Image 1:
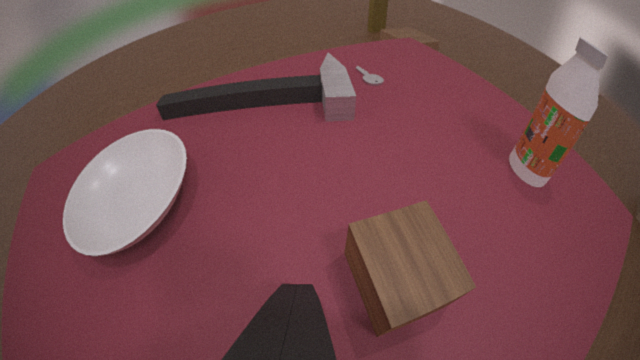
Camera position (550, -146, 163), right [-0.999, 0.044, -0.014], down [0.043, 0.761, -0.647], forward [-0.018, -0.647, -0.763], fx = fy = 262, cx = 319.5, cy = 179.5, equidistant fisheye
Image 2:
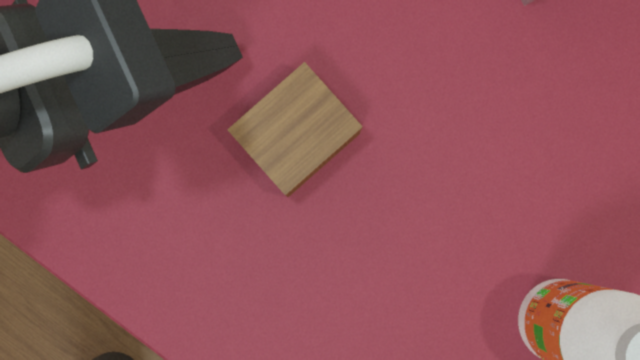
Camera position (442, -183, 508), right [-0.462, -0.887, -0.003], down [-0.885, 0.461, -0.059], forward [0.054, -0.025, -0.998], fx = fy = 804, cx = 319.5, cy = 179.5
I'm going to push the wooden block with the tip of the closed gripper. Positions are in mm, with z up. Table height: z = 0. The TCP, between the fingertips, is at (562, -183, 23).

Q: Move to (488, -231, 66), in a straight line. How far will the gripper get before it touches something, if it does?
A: About 36 mm

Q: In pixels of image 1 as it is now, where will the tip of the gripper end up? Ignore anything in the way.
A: (433, 171)
